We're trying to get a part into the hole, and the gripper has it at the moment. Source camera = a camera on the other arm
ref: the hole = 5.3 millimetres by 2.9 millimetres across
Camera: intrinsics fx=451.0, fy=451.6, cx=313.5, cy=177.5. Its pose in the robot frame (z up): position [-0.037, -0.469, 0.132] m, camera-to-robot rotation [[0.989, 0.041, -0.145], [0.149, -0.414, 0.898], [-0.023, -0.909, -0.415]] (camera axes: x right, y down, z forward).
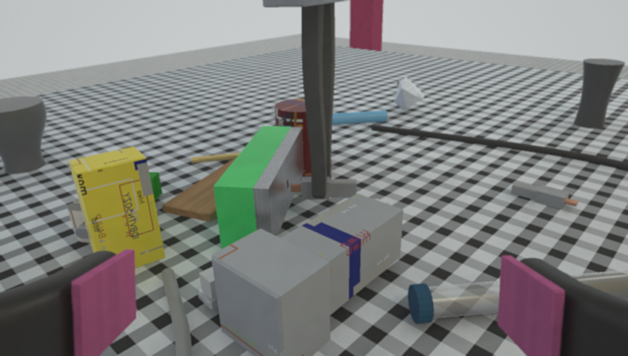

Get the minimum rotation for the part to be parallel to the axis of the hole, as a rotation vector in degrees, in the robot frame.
[0, 0, -6]

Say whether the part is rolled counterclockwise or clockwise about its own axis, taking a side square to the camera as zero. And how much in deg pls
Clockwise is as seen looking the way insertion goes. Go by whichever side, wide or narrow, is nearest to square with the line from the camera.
Unclear from this view: somewhere between 23° clockwise and 34° counterclockwise. I'd look again from closer, or from another side.

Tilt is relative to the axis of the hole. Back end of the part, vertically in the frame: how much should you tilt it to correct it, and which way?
2°, down

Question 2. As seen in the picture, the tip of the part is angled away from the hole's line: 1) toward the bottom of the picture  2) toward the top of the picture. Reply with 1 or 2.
1

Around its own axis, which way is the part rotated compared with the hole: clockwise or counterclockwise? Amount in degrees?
Hard to tell from this view: somewhere between 52° clockwise and 5° counterclockwise. A closer look or another angle would help.

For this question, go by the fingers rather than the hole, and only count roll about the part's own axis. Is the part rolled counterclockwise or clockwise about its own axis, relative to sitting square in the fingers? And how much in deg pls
Unclear from this view: probably between 39° clockwise and 18° counterclockwise. A closer look or another angle would help.

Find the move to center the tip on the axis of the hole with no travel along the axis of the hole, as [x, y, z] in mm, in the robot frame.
[0.0, 1.3, 1.8]

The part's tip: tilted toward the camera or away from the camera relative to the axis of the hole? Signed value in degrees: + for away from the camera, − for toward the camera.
-5

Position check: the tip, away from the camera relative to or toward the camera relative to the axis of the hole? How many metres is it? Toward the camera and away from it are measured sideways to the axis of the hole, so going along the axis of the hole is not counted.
Can't tell exactly from this view: somewhere between 0.0020 m toward and 0.0100 m away. A closer look or another angle would help.

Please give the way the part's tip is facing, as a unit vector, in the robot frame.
[-0.99, -0.10, 0.01]

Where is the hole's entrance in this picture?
(287, 184)

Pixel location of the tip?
(290, 187)

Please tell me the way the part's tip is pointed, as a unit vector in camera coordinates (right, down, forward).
[-1.00, -0.01, 0.05]

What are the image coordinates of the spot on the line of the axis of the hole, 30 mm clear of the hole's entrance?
(340, 186)

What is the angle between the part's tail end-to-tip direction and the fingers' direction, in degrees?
90°

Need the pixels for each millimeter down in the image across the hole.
1.8

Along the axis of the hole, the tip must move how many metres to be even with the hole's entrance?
0.0019 m

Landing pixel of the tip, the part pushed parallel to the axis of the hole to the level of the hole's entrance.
(287, 187)

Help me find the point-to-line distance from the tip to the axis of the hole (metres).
0.0022 m
